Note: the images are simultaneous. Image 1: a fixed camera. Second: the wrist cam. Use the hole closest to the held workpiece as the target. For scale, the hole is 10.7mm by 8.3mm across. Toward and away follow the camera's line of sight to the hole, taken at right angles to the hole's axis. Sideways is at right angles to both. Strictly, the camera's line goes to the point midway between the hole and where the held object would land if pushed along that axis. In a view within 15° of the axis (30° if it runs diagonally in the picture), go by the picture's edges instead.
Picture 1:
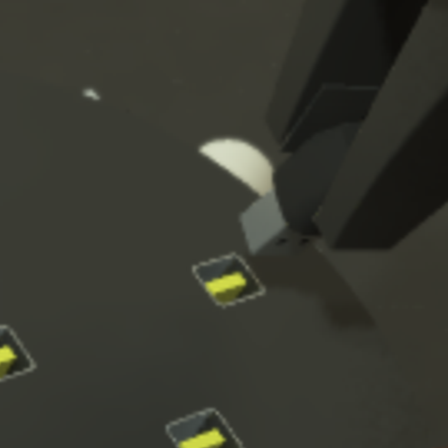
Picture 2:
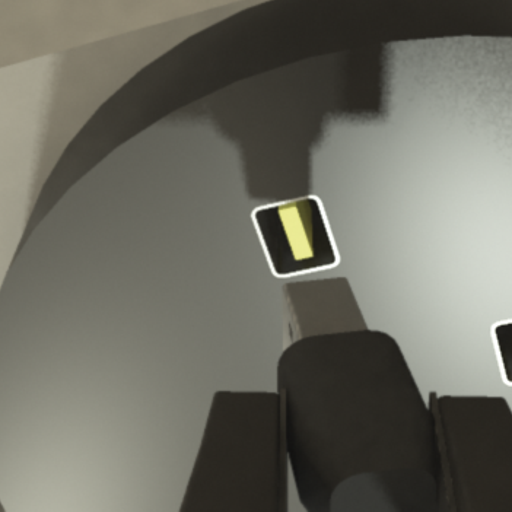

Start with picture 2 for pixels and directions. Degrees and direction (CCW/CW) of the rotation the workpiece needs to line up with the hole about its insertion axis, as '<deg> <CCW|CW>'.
16 CCW
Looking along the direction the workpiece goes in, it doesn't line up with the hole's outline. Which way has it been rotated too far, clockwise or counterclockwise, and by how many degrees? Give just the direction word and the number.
clockwise 16
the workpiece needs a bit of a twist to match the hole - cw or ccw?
ccw
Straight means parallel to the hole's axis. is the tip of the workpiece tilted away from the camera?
yes
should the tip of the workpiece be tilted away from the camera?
no
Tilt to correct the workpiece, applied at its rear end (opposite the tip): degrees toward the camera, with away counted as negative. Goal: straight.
-3°
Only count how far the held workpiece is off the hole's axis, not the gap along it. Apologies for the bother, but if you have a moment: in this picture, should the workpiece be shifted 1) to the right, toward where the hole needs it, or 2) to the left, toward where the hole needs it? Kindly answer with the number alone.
2
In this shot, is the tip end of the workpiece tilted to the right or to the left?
It's tilted to the left.
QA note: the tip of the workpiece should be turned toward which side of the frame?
Right
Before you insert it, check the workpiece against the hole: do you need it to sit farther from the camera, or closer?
Closer
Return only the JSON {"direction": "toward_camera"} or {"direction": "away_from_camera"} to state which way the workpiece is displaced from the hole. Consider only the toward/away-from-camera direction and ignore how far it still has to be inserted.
{"direction": "away_from_camera"}
